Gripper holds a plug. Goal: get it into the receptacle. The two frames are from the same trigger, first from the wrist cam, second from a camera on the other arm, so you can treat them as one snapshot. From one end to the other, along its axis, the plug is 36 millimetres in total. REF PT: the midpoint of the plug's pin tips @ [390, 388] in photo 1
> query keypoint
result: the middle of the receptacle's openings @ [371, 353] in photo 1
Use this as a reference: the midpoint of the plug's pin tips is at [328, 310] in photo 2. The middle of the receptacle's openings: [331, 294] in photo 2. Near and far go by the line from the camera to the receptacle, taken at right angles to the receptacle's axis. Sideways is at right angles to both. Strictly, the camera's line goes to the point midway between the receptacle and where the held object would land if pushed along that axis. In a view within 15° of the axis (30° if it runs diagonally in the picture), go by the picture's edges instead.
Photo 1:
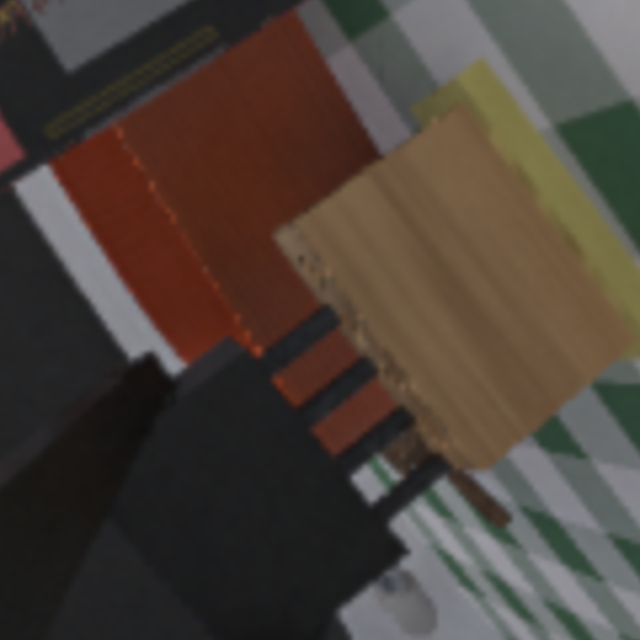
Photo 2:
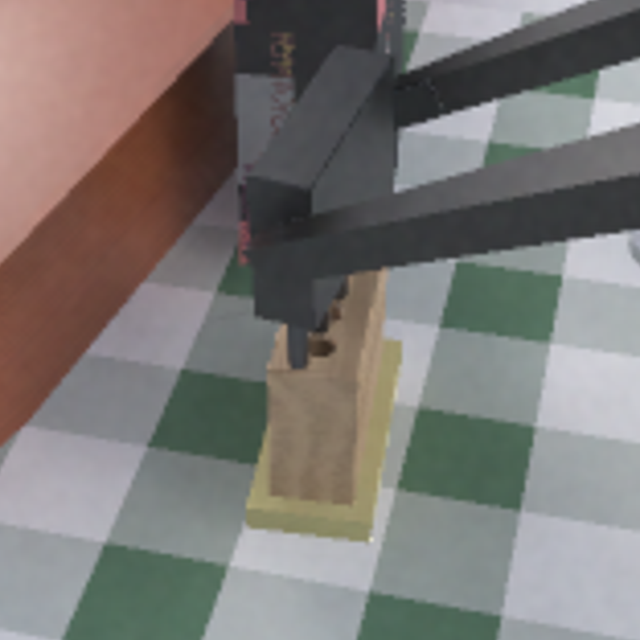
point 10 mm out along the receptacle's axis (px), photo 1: [305, 402]
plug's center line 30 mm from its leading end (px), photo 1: [193, 543]
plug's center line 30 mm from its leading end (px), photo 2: [324, 146]
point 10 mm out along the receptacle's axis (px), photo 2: [332, 242]
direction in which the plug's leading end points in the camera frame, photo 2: [0.04, 0.73, 0.68]
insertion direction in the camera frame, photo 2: [0.01, 0.76, 0.65]
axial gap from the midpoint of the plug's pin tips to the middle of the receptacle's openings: 1 mm
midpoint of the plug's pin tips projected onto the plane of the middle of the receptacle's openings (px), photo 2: [328, 314]
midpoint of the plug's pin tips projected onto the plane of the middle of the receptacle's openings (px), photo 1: [395, 384]

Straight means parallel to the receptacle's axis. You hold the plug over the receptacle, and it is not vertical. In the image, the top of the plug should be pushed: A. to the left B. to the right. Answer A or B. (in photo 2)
B

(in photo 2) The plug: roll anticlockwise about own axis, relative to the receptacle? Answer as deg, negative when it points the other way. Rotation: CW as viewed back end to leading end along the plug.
-12

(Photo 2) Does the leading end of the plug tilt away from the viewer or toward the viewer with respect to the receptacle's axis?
away

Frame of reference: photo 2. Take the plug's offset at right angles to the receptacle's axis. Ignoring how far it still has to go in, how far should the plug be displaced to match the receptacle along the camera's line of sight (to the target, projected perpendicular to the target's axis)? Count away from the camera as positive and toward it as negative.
+5 mm

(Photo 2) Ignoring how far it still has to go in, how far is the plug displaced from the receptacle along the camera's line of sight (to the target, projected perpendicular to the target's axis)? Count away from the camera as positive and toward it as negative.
-5 mm
